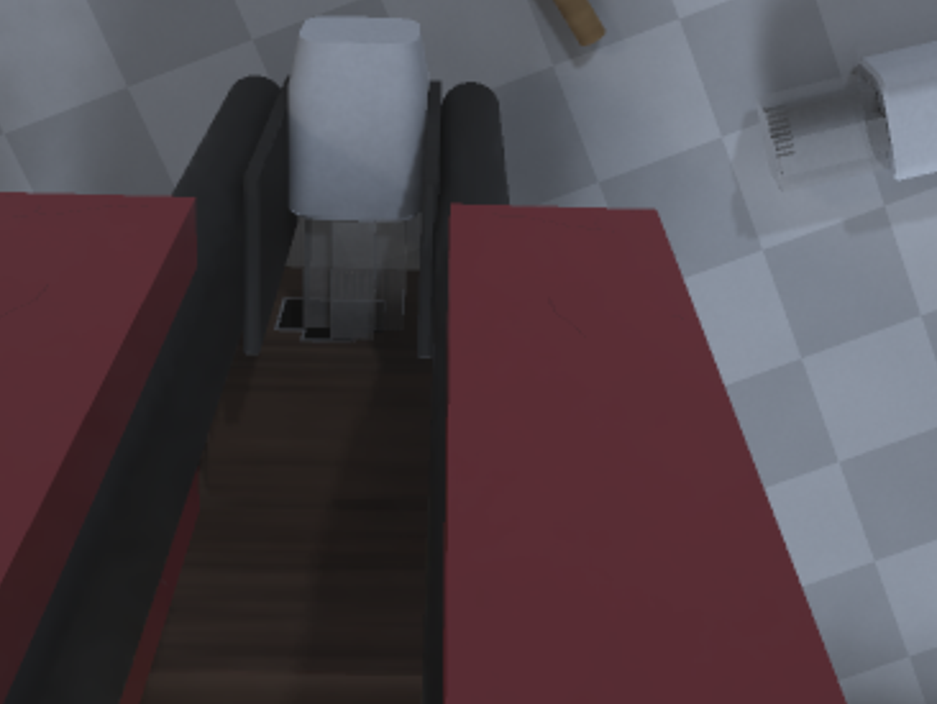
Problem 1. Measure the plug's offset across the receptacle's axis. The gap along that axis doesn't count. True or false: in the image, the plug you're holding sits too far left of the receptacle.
False
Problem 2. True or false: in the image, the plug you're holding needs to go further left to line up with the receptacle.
True
